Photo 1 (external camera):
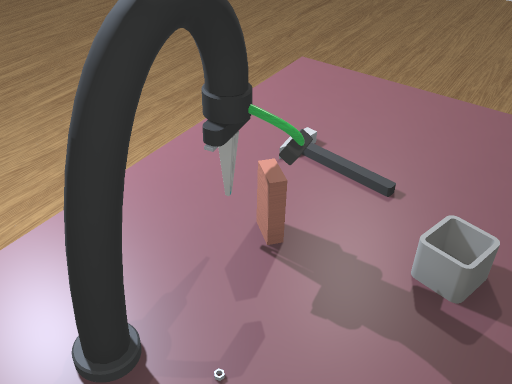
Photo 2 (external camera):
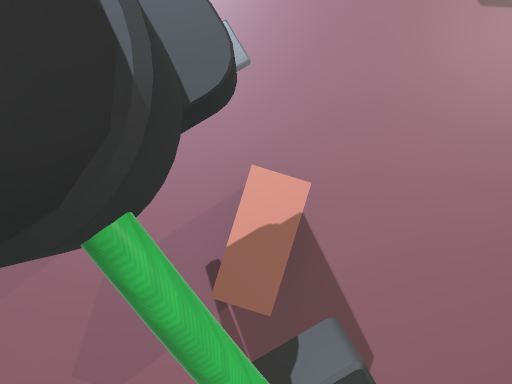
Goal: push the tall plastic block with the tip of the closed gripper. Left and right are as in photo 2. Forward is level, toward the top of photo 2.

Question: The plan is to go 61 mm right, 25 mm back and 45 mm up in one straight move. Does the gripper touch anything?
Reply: Yes.
